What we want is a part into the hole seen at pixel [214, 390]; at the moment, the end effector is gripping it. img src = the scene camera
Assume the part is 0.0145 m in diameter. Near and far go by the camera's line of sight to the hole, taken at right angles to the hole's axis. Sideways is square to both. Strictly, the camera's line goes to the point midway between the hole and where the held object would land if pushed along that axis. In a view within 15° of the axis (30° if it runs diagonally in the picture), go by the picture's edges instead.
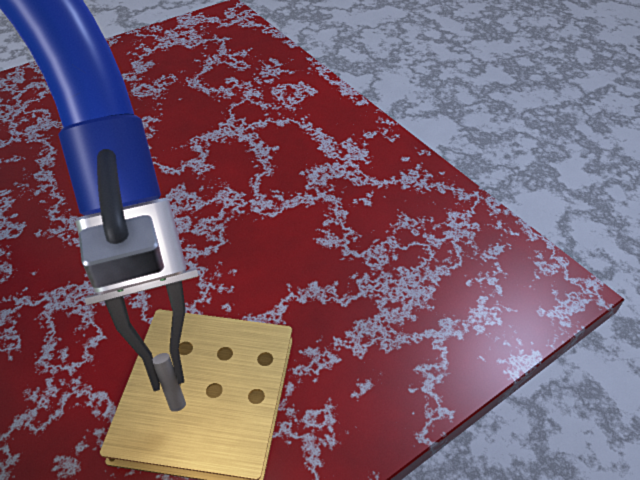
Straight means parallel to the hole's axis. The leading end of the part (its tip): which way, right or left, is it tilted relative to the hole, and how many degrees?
Right, 2°
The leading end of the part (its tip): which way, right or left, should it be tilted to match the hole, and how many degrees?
Left, 2°
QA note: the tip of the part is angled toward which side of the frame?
Right
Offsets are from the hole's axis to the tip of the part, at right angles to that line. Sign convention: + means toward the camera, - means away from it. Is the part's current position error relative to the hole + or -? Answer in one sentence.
The error is +.
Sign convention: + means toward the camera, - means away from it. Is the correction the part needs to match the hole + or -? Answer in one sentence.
The correction is -.
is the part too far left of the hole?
yes
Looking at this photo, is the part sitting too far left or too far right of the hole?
It's sitting too far left.
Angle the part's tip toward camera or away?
away
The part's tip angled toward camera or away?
toward
